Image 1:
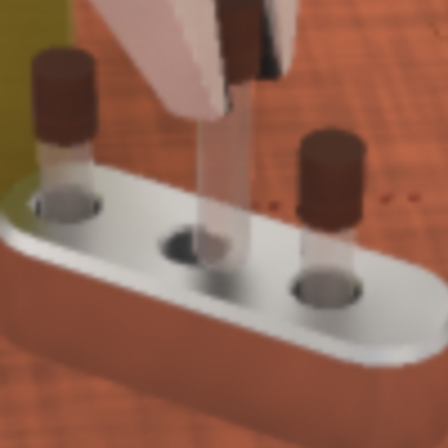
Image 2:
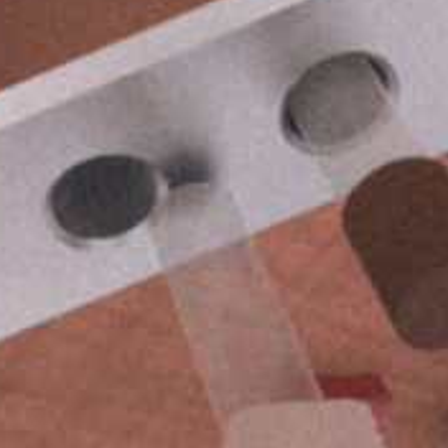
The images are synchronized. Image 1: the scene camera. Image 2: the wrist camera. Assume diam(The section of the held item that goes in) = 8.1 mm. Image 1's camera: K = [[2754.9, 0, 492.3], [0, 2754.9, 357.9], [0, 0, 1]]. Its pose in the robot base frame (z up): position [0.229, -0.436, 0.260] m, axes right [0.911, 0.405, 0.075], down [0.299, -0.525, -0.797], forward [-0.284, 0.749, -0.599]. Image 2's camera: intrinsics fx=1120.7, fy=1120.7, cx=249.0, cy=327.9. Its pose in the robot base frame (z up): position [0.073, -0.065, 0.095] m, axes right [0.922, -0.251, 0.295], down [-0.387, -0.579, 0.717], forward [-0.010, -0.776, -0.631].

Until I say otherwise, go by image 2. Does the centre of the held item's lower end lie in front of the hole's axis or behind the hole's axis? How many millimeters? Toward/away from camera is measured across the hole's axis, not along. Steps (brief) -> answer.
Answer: Image 2: tip at (191, 214), hole at (106, 204)
Image 1: tip at (222, 256), hole at (194, 244)
Let g be the gap along the axis, d the offset away from image 2's camera, and s the offset to the right in image 2
s ≈ 6.7 mm
In image 2 it looks 3.2 mm out along the axis: 0.68 g + 0.74 d - 0.04 s = 3.2
In image 1 it looks -1.7 mm out along the axis: 0.82 g - 0.48 d - 0.31 s = -1.7
Solving: g = 2.1 mm, d = 2.8 mm
Answer: behind, 2.8 mm

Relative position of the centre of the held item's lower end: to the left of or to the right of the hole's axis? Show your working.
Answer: Tip at (191, 214), hole at (106, 204)
Gap along the axis ≈ 2.1 mm
Pushed straight in, it lands at (185, 200)
Its miss has a component of 75.6 px to the right
Scale that way ≈ 11.22 px/mm
Offset = 75.6 / 11.22 = 6.7 mm
Answer: right
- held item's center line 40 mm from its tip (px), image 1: (227, 23)
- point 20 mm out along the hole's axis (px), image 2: (162, 372)
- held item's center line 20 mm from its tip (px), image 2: (259, 382)
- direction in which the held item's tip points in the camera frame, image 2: [-0.29, -0.72, 0.63]
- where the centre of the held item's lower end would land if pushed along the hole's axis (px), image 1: (222, 267)

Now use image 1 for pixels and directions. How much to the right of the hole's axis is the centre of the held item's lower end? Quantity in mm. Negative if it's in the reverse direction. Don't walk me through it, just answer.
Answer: 4.2
